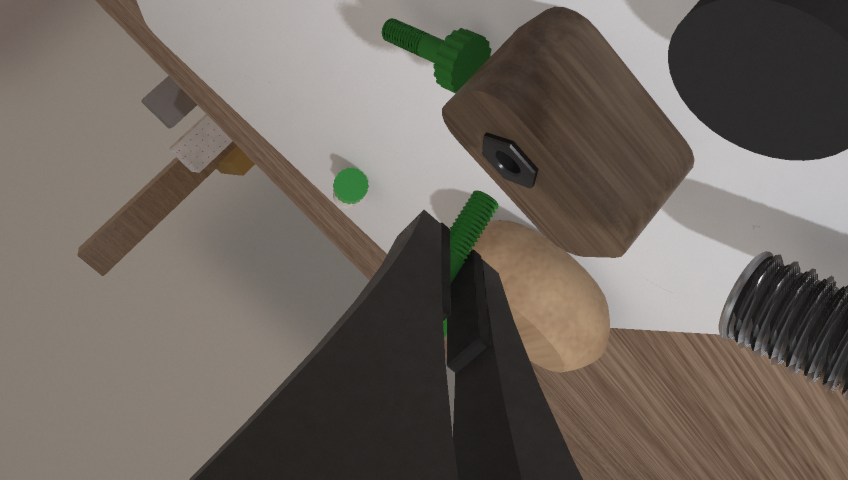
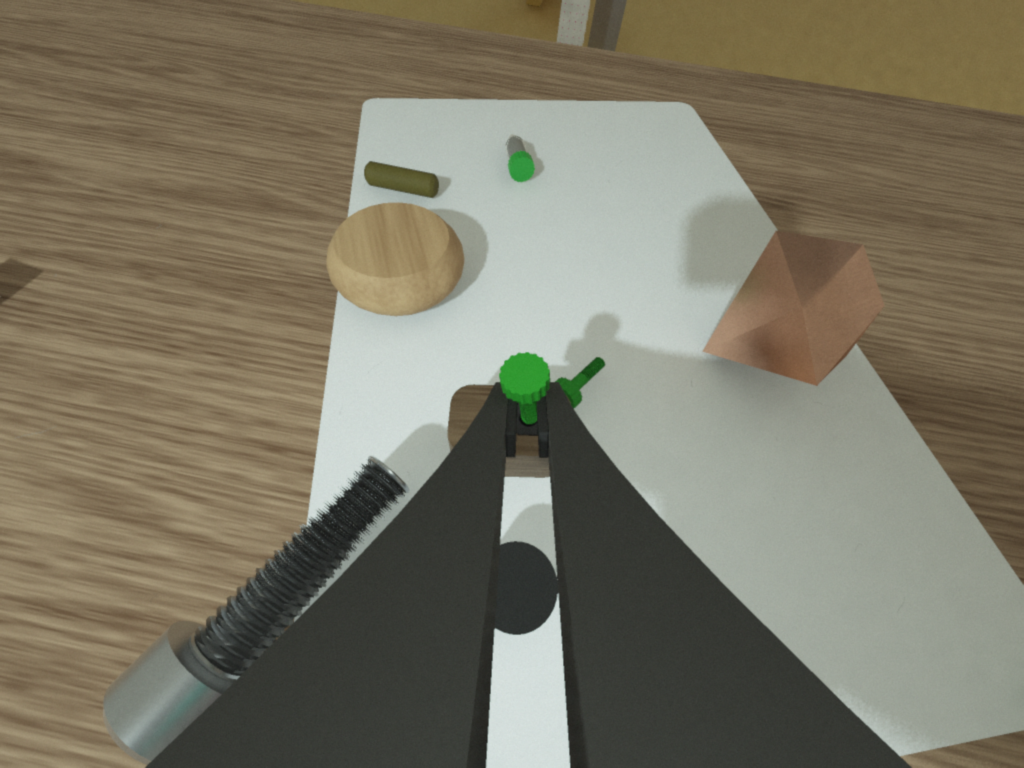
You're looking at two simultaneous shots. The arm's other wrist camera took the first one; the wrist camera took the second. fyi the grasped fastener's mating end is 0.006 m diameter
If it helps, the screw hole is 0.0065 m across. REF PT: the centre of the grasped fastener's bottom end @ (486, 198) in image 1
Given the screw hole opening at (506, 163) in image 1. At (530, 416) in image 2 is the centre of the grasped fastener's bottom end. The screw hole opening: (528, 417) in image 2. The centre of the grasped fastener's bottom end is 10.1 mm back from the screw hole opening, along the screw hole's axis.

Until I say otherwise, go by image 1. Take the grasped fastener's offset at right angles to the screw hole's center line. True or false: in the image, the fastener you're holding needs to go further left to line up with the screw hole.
True
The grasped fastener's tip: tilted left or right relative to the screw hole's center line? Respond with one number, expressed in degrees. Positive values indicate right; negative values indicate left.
-9.1
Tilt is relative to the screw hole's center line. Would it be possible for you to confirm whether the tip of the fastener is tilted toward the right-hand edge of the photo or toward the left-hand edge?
It is tilted toward the left-hand edge.
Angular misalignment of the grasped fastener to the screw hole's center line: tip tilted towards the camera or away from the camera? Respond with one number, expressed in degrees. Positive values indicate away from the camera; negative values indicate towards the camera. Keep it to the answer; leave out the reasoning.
-2.5
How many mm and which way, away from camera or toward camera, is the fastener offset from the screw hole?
4.1 mm toward the camera.
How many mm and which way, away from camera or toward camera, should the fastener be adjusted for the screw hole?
4.1 mm away from the camera.
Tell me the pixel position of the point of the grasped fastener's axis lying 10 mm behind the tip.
(459, 241)
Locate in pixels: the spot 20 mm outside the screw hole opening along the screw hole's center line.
(443, 234)
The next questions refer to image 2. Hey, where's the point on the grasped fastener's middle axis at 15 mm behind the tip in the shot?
(527, 394)
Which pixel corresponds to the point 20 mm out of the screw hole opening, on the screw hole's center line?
(534, 390)
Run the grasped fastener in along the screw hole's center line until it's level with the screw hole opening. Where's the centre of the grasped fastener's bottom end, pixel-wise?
(527, 428)
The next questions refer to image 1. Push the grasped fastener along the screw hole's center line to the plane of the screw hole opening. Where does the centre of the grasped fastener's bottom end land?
(518, 162)
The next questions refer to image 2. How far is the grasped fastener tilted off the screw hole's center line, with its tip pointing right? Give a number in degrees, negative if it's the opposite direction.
9.2
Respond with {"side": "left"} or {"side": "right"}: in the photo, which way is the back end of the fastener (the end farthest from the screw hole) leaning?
{"side": "left"}
